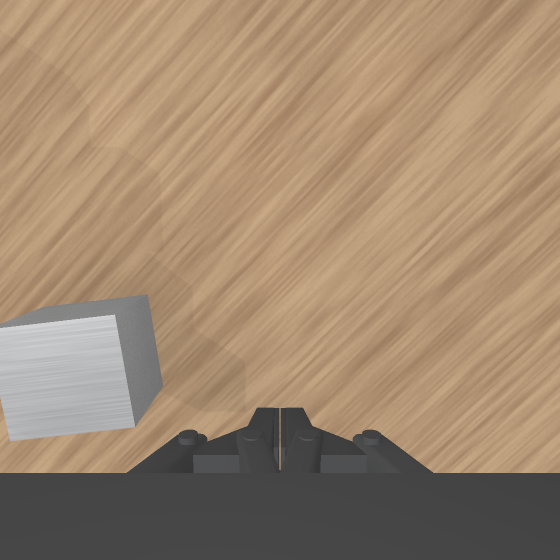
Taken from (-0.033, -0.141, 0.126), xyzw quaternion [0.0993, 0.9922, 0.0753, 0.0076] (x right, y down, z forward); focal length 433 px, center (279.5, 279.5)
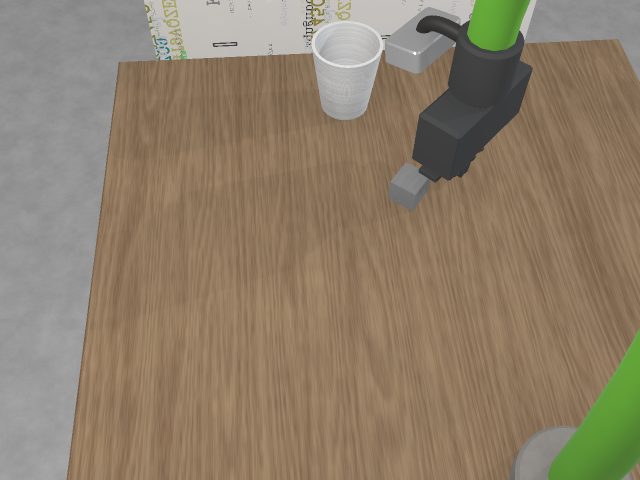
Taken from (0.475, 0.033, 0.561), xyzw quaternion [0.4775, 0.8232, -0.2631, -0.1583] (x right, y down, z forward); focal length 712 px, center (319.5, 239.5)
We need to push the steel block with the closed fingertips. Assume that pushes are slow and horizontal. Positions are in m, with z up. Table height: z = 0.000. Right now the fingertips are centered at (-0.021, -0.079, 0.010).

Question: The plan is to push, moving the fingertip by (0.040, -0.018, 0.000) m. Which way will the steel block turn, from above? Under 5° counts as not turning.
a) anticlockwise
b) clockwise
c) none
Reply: b

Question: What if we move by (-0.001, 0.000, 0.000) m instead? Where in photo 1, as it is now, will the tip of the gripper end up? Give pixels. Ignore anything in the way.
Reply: (282, 433)
